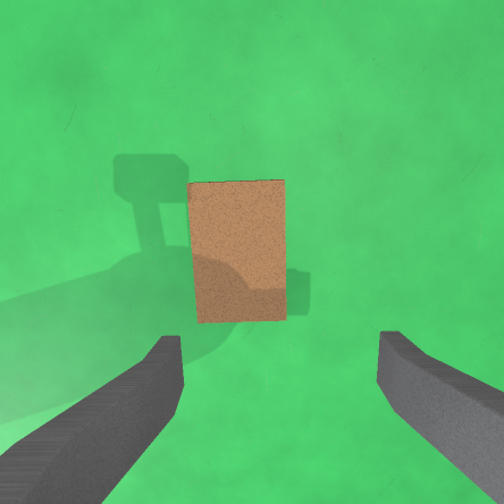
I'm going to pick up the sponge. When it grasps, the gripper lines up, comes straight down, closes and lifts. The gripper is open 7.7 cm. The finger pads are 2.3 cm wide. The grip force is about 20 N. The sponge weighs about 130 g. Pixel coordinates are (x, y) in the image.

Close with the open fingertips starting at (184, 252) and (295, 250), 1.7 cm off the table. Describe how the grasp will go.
It's held firmly, and lifts cleanly.
